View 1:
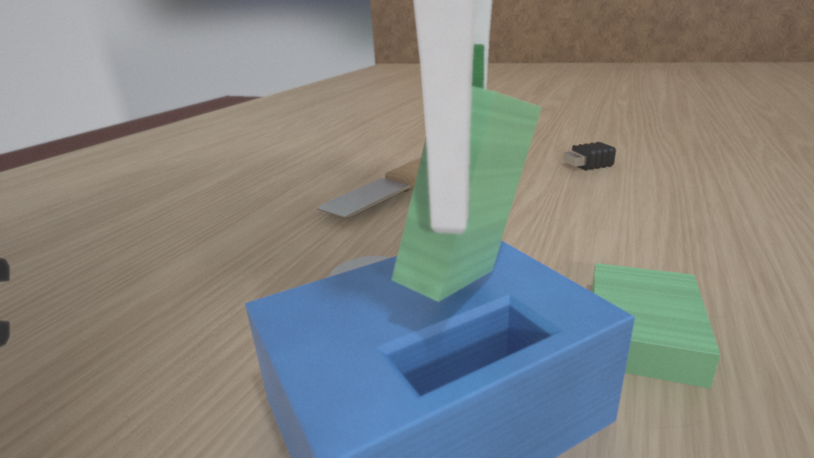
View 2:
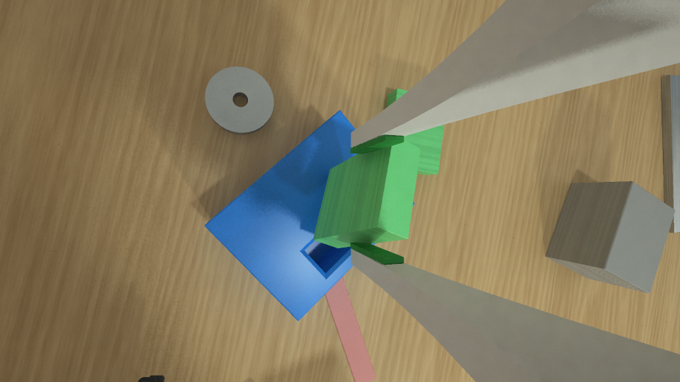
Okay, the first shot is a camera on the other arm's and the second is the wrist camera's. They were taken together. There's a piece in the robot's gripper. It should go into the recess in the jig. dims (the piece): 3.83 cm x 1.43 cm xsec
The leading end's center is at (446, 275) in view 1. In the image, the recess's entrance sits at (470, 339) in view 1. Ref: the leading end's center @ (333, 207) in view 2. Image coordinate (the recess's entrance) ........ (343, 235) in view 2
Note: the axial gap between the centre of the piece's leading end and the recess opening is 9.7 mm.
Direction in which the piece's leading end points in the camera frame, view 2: [-0.50, 0.21, 0.84]
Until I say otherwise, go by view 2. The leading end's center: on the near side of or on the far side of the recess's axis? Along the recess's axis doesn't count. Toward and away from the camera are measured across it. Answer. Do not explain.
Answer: Near side
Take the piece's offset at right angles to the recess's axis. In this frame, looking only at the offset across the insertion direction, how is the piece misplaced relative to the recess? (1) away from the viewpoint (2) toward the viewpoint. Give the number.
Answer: 2
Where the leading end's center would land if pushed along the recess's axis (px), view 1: (447, 303)
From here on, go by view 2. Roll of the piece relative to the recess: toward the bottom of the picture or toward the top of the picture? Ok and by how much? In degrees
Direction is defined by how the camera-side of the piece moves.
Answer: 28.9 deg down
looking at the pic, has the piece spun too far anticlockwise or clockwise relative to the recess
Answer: anticlockwise
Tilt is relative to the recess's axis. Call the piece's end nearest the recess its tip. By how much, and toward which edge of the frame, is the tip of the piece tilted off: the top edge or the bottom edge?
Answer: 15.7° toward the bottom edge
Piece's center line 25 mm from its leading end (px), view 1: (469, 192)
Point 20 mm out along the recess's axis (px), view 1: (470, 274)
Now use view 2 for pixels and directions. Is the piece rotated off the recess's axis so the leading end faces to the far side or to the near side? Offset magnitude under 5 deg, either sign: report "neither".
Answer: Near side
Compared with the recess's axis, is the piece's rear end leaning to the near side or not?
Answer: No
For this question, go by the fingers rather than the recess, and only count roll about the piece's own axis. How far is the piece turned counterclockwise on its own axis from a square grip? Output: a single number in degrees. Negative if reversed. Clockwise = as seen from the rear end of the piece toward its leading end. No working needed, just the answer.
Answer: -20.9
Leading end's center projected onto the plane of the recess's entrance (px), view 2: (328, 207)
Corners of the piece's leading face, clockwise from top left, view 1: (391, 280), (452, 254), (492, 270), (438, 301)
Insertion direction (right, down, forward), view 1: [0.05, 0.90, 0.43]
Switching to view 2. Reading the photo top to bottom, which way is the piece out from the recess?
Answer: Toward the top
